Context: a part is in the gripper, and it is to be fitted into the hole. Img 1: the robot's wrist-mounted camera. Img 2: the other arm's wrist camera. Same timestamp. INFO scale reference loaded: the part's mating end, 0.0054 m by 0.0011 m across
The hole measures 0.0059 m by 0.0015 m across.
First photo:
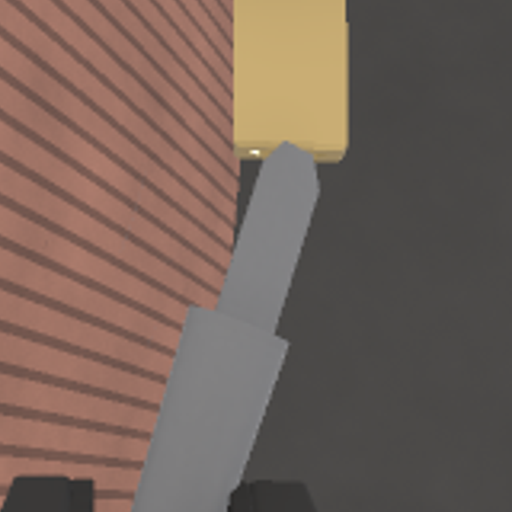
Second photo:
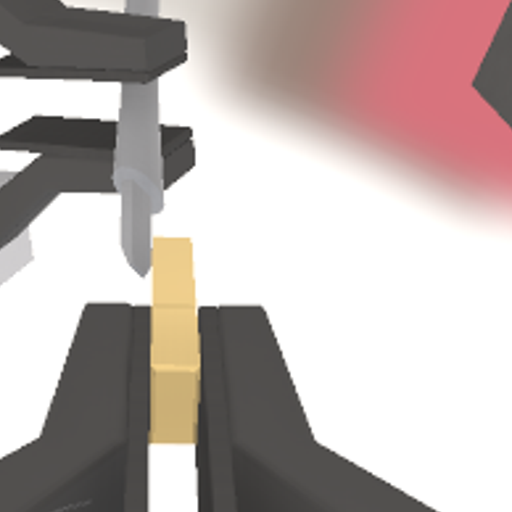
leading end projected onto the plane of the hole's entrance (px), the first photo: (296,141)
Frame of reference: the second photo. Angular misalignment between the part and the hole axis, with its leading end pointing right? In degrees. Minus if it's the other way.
1
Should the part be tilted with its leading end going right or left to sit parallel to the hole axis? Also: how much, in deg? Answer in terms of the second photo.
left, 1°
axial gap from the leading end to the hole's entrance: 0.5 mm
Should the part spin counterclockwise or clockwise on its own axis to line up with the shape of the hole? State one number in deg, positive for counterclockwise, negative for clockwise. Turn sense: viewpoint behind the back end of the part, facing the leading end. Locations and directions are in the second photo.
36
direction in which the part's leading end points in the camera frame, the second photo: [-0.01, 0.79, -0.62]
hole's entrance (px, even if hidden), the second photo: (171,270)
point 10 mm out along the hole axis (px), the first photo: (288,282)
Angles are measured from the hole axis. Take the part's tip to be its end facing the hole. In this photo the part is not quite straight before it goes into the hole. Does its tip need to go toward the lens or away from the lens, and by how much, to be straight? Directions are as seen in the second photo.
Toward the lens, 16°
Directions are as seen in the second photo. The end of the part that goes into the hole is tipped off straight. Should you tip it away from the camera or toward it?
toward
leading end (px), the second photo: (137,270)
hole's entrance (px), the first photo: (289,154)
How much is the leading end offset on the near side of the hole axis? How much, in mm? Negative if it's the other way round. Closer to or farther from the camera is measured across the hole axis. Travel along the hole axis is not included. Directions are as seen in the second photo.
-0.4
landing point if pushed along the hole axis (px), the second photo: (137,272)
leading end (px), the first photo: (296,147)
